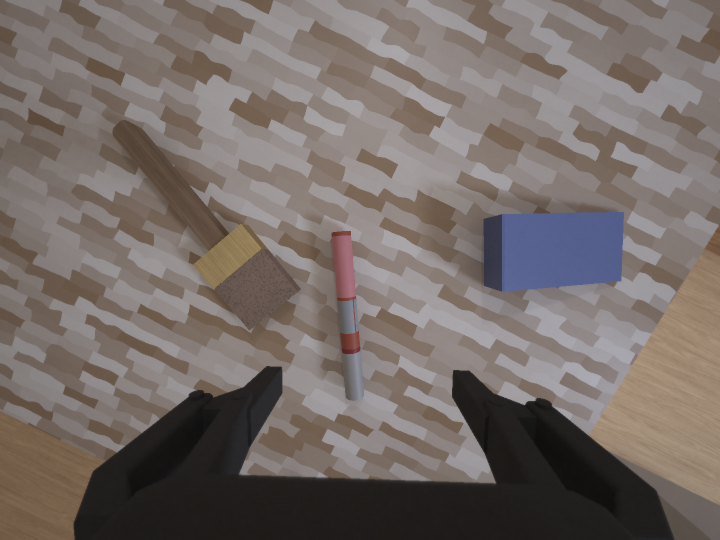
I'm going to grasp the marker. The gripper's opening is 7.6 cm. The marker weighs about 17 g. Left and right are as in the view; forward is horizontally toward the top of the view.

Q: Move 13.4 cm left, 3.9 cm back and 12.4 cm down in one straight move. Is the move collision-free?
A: No

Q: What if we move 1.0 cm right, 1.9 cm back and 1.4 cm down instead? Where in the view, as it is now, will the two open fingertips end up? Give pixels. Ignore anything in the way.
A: (312, 401) and (462, 404)

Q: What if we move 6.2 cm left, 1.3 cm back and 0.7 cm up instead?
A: (138, 413) and (311, 418)

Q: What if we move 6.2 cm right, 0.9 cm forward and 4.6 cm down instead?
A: (405, 329) and (530, 331)

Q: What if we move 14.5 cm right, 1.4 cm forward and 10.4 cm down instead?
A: (496, 303) and (590, 304)

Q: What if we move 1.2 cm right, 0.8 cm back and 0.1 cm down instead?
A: (309, 396) and (478, 400)

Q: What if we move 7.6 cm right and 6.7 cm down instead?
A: (421, 333) and (532, 335)

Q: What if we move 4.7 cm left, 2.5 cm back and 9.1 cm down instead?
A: (262, 352) and (356, 354)

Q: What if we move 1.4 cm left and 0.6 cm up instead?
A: (245, 386) and (423, 390)
